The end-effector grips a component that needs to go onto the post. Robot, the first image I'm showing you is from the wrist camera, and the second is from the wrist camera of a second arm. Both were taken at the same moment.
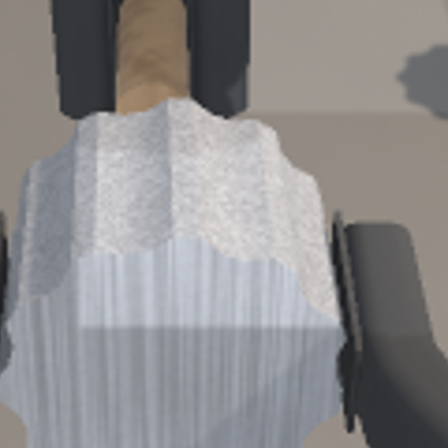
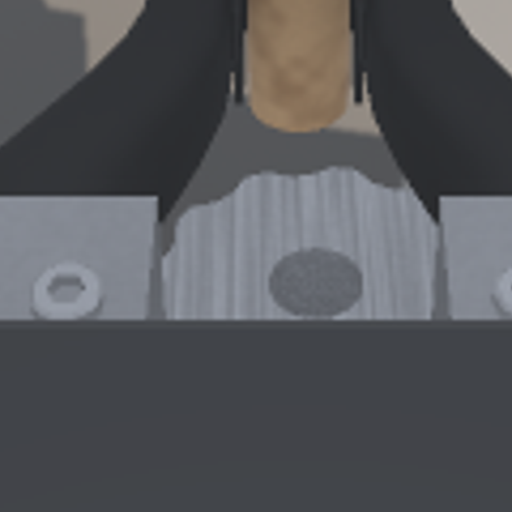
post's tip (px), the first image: [152, 116]
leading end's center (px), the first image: [168, 232]
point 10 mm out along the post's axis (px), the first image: [152, 165]
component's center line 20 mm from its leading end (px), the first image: [172, 363]
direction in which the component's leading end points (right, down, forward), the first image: [-0.03, -0.61, 0.79]
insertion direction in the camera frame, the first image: [-0.02, -0.61, 0.79]
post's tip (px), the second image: [299, 98]
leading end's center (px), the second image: [316, 282]
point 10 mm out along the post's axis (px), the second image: [299, 185]
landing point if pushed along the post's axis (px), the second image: [317, 98]
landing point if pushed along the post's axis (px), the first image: [166, 116]

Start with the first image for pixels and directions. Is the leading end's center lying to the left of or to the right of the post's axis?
right

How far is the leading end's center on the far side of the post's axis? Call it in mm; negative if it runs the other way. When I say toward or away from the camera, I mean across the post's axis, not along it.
0.1

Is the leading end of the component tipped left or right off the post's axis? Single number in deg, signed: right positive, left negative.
-0.6

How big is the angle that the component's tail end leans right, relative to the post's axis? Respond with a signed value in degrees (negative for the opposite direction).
0.6
